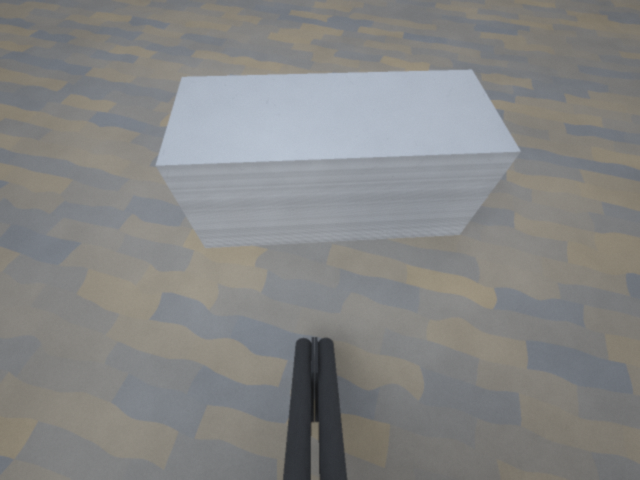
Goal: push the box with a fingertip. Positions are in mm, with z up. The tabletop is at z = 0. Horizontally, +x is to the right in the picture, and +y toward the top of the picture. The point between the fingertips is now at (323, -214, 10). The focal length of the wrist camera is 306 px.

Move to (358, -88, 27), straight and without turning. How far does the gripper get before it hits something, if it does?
About 56 mm
